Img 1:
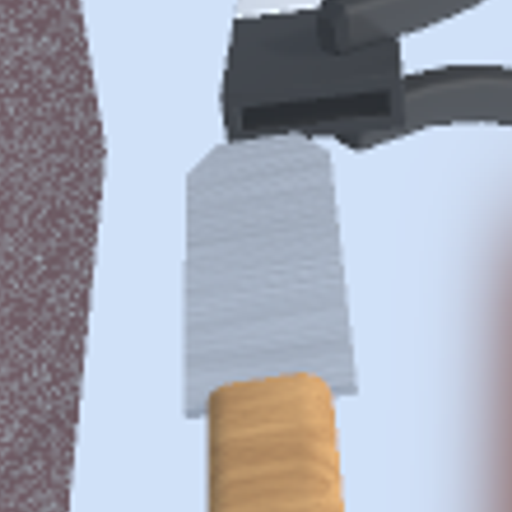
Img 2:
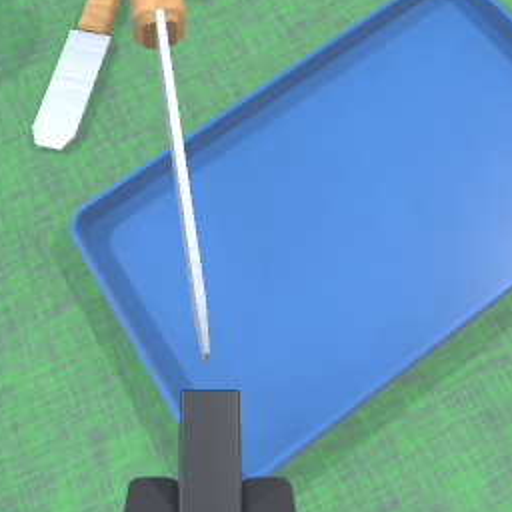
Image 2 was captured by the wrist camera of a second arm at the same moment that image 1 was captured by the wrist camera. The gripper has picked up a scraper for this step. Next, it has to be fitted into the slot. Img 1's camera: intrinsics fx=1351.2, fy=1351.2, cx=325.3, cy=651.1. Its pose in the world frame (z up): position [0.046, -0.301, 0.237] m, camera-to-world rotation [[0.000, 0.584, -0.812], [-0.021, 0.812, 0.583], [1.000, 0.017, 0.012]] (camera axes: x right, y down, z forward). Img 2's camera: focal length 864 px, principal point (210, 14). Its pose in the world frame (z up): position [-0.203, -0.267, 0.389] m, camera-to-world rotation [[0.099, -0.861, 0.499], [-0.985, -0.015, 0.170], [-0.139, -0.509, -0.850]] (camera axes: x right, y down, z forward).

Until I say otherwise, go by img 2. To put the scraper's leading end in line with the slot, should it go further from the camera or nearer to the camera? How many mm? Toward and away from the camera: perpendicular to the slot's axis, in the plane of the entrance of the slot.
9.1 mm nearer
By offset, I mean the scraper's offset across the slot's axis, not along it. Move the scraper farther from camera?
No
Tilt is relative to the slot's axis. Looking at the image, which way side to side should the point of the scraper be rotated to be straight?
Left
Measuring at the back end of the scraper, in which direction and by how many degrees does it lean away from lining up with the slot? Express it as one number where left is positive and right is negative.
+9°
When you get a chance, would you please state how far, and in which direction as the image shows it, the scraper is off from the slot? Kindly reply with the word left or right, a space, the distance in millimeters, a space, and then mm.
left 0.6 mm
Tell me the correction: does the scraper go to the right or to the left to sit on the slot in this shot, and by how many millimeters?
To the right, 0.6 millimeters
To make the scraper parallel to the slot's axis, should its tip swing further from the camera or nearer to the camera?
Nearer
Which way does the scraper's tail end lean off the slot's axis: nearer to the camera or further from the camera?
Nearer
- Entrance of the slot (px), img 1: (313, 111)
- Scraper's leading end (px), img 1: (257, 141)
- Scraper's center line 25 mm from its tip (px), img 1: (261, 228)
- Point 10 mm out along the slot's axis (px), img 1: (313, 134)
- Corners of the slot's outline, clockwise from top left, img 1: (237, 109), (388, 90), (390, 114), (240, 131)
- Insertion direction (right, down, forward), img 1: [0.00, -0.66, 0.75]
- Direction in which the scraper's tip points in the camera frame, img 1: [-0.06, -0.76, 0.64]
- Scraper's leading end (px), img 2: (206, 358)
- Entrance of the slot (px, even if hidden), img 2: (209, 402)
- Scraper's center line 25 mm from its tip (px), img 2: (186, 220)
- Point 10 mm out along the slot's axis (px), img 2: (209, 338)
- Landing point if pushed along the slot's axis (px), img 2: (206, 409)
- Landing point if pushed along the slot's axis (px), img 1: (259, 122)
